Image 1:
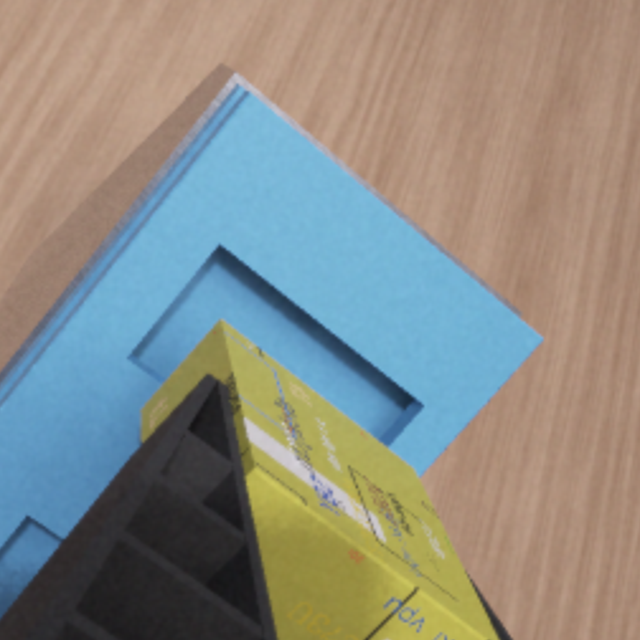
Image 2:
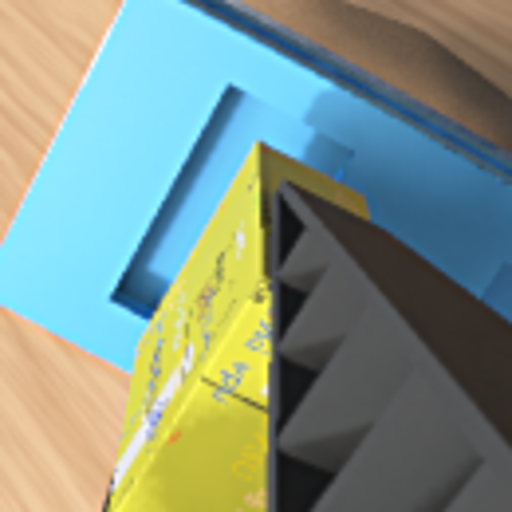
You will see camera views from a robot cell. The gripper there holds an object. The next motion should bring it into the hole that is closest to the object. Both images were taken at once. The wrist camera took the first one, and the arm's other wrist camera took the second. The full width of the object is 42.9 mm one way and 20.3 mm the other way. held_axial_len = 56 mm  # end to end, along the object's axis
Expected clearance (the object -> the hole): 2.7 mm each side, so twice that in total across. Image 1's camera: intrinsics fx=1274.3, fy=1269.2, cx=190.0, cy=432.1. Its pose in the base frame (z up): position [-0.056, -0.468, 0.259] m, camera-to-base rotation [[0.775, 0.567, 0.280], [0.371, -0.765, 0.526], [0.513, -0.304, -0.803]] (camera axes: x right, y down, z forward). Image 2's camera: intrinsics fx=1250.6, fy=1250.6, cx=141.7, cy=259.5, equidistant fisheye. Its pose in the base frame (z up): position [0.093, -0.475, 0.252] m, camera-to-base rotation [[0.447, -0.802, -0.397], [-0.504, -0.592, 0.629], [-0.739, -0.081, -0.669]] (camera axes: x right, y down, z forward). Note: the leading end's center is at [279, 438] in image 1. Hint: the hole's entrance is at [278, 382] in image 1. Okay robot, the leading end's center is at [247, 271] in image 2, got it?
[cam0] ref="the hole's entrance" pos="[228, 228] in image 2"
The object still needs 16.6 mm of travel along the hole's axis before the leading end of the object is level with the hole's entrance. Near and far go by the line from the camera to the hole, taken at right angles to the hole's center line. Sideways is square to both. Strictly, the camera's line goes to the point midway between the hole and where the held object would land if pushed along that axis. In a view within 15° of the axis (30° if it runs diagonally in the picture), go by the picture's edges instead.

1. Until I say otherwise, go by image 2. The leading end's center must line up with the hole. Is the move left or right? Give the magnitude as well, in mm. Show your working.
Leading end at [247, 271], hole at [228, 228]
Gap along the axis ≈ 16.6 mm
Pushed straight in, it lands at [254, 236]
Its miss has a component of 27.7 px right
Scale that way ≈ 5.49 px/mm
Offset = 27.7 / 5.49 = 5.0 mm
Final answer: Left, 5.0 mm
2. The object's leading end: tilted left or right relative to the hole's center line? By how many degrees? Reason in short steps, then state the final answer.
Leading end at [247, 271]
50 mm back along its center line: [248, 420]
If it were straight, that would be at [219, 412]
The difference has a component of 29.9 px right
At about 7.46 px/mm, that's 29.9 / 7.46 = 4.0 mm
Its tail end leans asin(4.0 / 50) = 5° that way, so its leading end points left
Final answer: Left, 5 deg
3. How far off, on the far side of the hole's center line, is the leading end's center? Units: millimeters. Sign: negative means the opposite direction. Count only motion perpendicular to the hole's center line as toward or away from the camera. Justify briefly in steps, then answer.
Image 2: leading end at [247, 271], hole at [228, 228]
Image 1: leading end at [279, 438], hole at [278, 382]
Let g be the gap along the axis, d the offset away from image 2's camera, and s the offset to the right in image 2
s ≈ 5.0 mm
In image 2 it looks 6.2 mm out along the axis: 0.36 g + 0.93 d - 0.03 s = 6.2
In image 1 it looks 8.4 mm out along the axis: 0.34 g - 0.71 d + 0.62 s = 8.4
Solving: g = 16.5 mm, d = 0.4 mm
Final answer: 0.4
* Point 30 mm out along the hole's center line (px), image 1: [308, 440]
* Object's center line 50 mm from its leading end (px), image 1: [323, 595]
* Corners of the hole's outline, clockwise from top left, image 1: [219, 243], [425, 405], [332, 510], [126, 358]
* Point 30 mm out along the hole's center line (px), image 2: [211, 293]
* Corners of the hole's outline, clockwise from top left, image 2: [228, 82], [355, 152], [226, 362], [108, 299]
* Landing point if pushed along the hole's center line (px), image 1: [264, 406]
